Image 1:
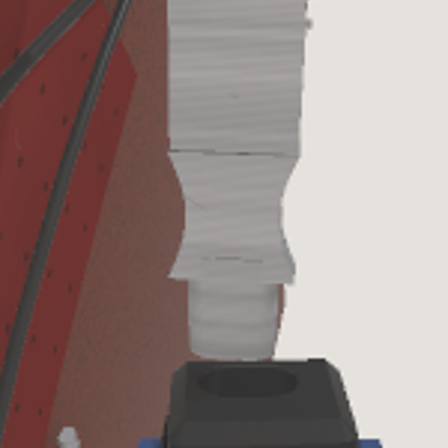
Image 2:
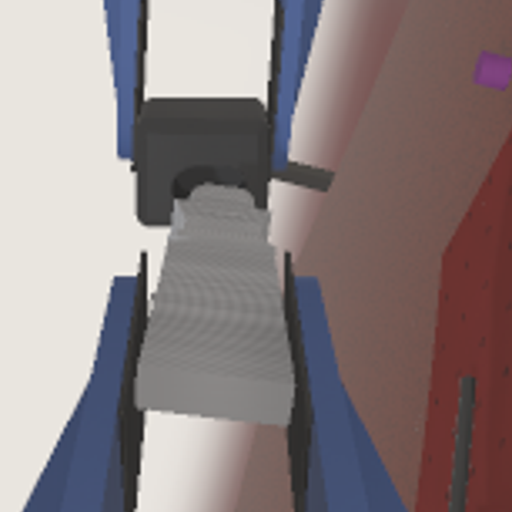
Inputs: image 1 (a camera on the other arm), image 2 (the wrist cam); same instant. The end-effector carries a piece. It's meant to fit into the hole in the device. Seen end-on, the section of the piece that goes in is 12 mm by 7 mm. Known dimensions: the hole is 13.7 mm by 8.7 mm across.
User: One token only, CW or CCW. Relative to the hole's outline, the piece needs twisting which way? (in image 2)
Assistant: CCW
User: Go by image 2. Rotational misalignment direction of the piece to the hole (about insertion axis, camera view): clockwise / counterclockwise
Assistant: clockwise
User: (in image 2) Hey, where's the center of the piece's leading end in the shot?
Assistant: (221, 203)
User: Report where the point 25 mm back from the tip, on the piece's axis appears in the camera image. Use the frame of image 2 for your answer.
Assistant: (219, 254)
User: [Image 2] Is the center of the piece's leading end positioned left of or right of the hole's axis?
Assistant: right
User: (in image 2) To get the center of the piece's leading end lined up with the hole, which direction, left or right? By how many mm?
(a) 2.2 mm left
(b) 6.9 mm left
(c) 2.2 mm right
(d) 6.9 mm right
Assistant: a
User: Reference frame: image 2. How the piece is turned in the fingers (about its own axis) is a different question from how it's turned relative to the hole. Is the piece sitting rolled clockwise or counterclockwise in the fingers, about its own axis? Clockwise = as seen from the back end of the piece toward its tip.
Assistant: clockwise
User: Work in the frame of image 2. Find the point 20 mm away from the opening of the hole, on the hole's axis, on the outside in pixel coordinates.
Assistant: (208, 227)
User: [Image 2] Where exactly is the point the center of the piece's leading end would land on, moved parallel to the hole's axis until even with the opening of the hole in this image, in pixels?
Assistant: (221, 195)
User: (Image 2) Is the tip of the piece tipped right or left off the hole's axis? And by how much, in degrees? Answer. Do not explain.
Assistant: 1.0° right
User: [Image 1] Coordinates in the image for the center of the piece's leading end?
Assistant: (232, 348)
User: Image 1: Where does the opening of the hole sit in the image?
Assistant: (248, 380)
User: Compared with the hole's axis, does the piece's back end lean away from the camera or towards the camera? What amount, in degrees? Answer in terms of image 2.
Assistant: 0.4° towards
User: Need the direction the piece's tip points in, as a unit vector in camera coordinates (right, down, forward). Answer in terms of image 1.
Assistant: [-0.03, 0.96, 0.28]
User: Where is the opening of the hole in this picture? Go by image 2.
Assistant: (209, 190)
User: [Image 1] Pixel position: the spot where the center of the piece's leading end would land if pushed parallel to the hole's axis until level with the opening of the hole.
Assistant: (232, 376)
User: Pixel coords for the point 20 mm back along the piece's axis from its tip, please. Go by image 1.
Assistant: (234, 211)
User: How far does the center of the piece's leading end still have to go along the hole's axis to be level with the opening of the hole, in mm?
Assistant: 4.5 mm
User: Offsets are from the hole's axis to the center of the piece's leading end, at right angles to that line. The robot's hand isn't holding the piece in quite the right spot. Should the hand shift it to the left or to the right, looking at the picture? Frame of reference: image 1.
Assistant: It should shift it to the right.
